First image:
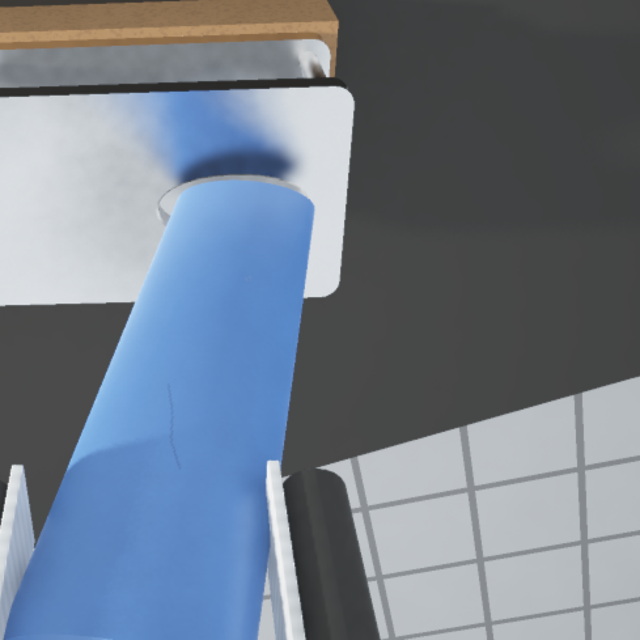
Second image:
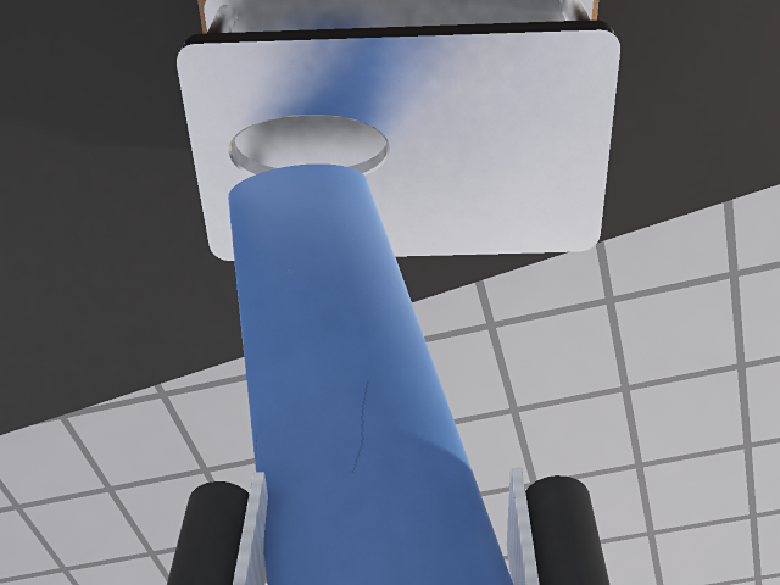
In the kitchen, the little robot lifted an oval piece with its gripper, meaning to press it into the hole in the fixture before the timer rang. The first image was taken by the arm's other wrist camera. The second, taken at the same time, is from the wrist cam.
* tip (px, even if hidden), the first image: (245, 204)
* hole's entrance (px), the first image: (233, 208)
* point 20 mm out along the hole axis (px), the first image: (239, 250)
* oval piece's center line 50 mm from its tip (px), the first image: (211, 329)
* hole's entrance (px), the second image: (309, 150)
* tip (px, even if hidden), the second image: (298, 188)
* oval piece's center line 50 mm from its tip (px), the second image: (329, 322)
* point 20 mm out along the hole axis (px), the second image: (301, 195)
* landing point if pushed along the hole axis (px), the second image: (301, 171)
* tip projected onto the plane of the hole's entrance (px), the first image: (243, 188)

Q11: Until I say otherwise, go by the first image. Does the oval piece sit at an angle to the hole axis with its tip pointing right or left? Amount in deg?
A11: right, 11.3°

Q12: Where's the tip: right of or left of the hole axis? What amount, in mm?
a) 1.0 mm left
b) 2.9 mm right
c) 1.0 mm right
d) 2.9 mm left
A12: b

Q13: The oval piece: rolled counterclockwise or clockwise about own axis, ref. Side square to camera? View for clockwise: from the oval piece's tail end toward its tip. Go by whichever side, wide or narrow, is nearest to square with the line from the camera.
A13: counterclockwise

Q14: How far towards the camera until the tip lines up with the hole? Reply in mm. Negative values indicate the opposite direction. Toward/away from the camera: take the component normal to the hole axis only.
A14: -4.7

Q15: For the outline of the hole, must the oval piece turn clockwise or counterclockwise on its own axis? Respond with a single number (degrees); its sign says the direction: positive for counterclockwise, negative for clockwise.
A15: 0.2

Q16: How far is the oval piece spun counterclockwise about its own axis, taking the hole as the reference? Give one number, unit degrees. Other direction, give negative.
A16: -0.2

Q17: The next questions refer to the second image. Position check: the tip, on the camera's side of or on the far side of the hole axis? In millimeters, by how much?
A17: far side, 5.5 mm

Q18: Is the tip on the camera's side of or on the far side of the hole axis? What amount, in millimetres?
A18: far side, 5.5 mm
